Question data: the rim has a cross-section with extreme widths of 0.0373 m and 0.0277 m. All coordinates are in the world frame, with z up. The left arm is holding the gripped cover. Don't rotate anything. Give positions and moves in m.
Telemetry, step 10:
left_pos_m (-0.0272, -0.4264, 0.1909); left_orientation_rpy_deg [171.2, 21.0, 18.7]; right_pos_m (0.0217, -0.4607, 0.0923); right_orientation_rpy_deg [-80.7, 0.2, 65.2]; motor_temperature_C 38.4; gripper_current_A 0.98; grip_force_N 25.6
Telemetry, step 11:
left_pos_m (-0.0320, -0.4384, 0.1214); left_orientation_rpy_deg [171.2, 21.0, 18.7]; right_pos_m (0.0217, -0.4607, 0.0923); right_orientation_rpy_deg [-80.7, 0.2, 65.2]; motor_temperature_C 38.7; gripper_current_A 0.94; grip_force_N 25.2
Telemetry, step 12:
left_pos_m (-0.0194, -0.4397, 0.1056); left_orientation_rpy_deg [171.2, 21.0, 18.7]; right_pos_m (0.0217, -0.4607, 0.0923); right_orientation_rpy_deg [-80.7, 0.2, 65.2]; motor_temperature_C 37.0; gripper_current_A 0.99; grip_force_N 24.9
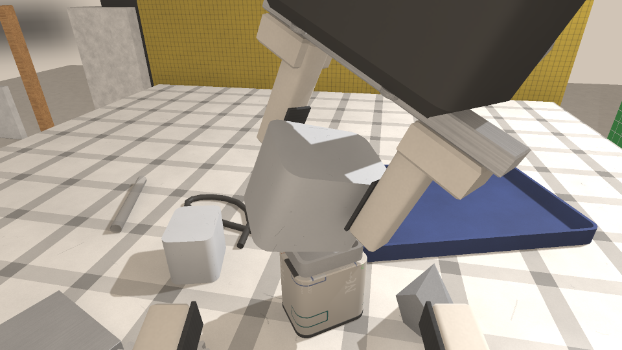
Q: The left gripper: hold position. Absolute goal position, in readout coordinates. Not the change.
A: (-0.0194, -0.4397, 0.1056)
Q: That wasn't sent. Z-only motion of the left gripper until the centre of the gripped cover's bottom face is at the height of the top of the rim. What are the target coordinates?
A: (-0.0194, -0.4397, 0.0669)
